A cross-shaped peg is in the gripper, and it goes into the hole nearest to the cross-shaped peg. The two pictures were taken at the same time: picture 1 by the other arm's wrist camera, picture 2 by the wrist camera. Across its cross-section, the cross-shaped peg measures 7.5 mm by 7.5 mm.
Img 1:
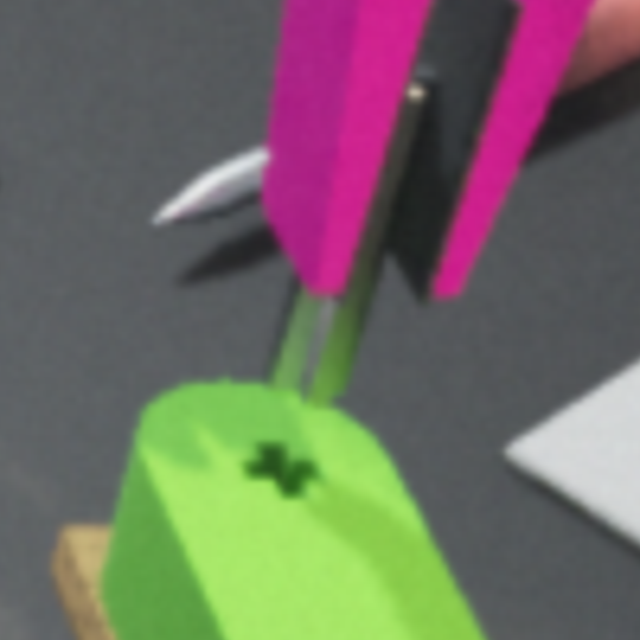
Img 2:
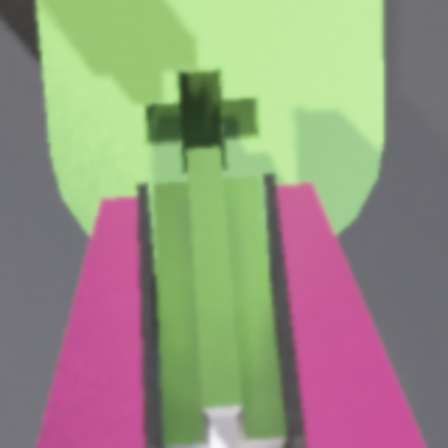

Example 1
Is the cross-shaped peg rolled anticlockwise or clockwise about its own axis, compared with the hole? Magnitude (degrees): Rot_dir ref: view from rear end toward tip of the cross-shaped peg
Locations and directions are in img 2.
1 degree anticlockwise
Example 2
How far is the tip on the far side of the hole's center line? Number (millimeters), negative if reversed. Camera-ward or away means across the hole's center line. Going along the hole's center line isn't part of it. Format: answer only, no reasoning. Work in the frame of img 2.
1.1
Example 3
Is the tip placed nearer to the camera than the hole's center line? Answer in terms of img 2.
no
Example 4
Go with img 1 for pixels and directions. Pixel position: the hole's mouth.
(283, 470)
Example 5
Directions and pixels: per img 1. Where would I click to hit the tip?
(302, 386)
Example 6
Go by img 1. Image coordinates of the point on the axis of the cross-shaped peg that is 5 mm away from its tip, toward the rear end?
(316, 343)
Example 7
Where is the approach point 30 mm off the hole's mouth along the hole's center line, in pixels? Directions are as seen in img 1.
(364, 202)
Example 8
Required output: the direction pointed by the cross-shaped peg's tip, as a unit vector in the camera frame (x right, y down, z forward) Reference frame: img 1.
[-0.25, 0.74, 0.62]
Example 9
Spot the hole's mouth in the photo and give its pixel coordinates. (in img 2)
(201, 121)
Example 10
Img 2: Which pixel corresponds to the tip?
(206, 192)
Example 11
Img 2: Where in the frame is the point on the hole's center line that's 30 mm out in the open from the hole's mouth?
(217, 334)
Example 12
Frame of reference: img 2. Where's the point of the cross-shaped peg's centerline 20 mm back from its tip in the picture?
(217, 338)
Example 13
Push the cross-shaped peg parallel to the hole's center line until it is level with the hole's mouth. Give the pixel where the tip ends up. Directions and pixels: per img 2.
(202, 134)
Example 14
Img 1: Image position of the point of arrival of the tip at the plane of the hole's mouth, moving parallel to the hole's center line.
(280, 462)
